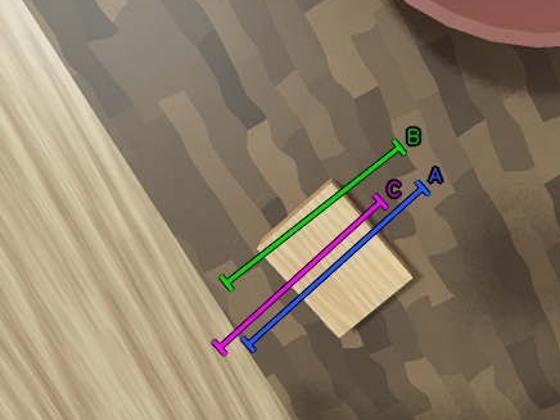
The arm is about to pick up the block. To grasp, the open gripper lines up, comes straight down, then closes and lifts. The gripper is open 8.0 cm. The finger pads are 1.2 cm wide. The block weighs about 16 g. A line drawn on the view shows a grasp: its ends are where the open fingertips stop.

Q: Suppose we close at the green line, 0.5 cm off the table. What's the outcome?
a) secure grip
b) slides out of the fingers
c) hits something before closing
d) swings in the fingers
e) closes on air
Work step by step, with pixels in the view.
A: Open fingertips: [226, 283] and [399, 147]
Way in: clear.
The fingers overlap it by 1.3 cm from their tips.
Width at the pads: 3.4 cm
Once gripped, the pads press on it head-on.
Weight: about 16 g
Center of mass: [335, 257], 1.9 cm horizontally from the middle of where it's gripped
The pads can hold that.
Answer: a
